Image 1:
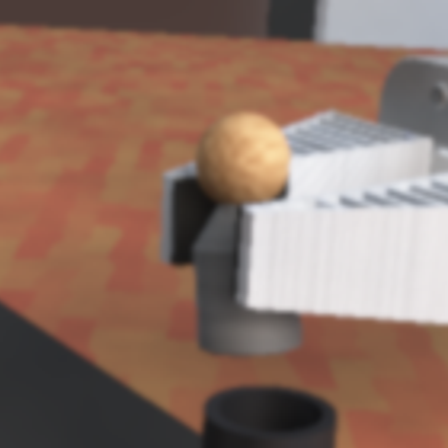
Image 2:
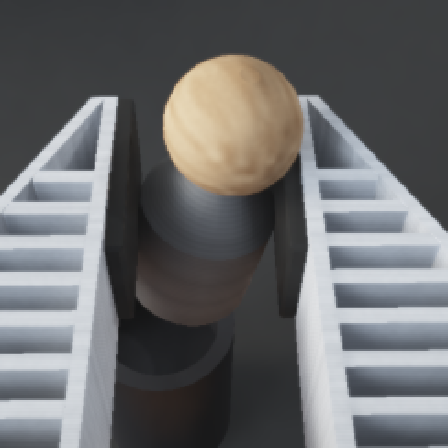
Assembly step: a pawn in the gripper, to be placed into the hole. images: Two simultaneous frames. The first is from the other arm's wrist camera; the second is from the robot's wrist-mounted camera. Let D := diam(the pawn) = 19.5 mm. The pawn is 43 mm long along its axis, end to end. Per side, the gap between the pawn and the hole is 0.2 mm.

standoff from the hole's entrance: 11 mm
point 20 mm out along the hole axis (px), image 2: x=153, y=254
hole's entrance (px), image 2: x=160, y=321
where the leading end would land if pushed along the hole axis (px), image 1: x=246, y=403
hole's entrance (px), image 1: x=270, y=410
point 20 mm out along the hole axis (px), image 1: x=278, y=309
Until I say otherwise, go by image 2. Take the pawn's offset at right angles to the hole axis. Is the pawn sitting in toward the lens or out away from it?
out
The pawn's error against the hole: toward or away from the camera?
Away
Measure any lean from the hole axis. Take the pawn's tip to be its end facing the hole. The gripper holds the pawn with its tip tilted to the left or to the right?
The tip is tilted to the left.
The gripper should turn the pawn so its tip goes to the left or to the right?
So the tip goes to the right.
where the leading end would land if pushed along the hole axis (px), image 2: x=188, y=309
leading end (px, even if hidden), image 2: x=187, y=273
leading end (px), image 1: x=250, y=346
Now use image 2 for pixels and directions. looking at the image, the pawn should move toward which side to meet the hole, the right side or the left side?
the left side
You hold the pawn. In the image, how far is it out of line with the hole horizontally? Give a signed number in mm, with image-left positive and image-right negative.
-5 mm
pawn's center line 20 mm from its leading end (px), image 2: x=211, y=196
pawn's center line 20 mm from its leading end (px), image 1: x=245, y=239
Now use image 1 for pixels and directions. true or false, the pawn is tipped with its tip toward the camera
true
